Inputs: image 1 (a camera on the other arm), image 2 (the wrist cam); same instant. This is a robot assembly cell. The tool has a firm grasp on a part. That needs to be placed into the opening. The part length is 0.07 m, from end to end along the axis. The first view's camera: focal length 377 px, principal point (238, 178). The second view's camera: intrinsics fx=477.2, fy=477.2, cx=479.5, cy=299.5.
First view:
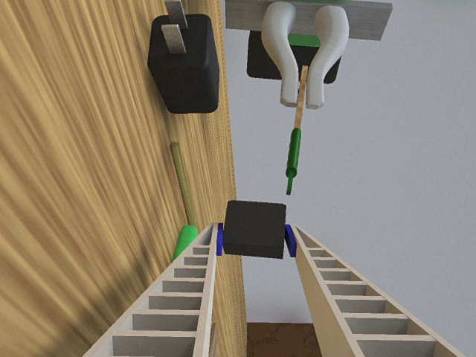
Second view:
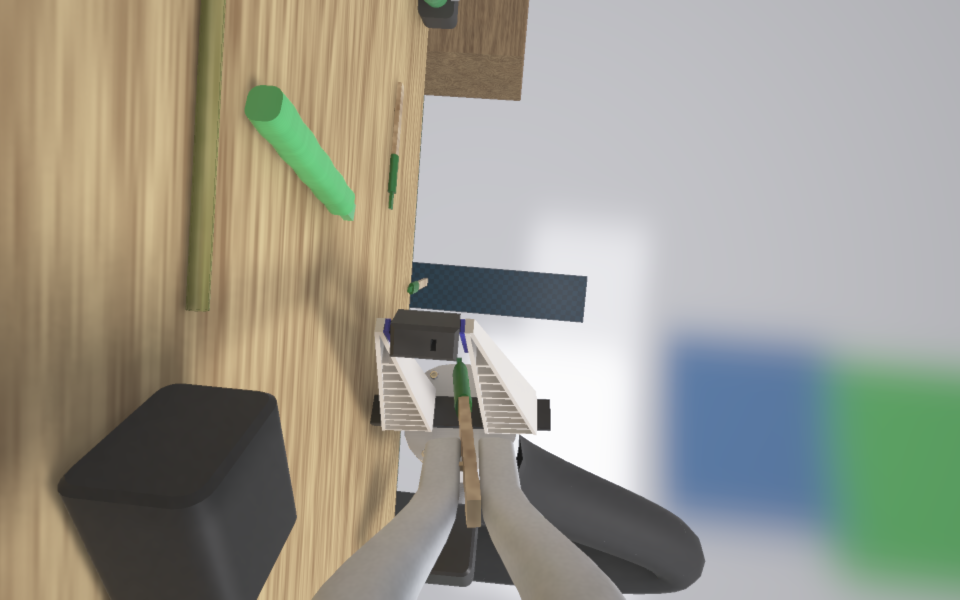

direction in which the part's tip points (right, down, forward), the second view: [-0.08, -0.26, 0.96]
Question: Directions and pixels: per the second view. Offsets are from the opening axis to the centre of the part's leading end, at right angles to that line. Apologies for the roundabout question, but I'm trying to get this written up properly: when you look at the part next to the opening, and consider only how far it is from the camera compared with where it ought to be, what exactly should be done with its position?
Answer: Move it closer to the camera
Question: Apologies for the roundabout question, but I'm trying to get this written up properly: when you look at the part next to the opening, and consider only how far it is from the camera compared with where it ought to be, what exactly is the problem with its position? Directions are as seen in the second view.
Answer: It's too far from the camera
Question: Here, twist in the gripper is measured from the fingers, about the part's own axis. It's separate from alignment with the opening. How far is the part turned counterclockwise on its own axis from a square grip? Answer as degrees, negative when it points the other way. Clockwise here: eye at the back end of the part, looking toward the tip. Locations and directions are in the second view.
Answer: 0
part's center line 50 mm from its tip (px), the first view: (300, 99)
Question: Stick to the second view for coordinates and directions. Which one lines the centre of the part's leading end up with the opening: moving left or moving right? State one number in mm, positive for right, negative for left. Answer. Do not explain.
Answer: -9
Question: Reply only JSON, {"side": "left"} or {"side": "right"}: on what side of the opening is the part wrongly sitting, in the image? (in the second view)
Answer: {"side": "right"}
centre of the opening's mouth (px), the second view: (433, 345)
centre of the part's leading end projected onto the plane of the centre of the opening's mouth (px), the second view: (459, 356)
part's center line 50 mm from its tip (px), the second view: (467, 451)
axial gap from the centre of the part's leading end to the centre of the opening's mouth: 5 mm
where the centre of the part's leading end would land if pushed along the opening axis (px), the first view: (288, 204)
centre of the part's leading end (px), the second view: (459, 362)
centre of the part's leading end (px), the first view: (288, 192)
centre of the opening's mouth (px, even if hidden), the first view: (265, 207)
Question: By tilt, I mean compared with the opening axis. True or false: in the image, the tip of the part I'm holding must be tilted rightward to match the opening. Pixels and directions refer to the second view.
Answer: True
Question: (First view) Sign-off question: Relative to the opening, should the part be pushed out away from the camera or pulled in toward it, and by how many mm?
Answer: Out away from the camera, 3 mm
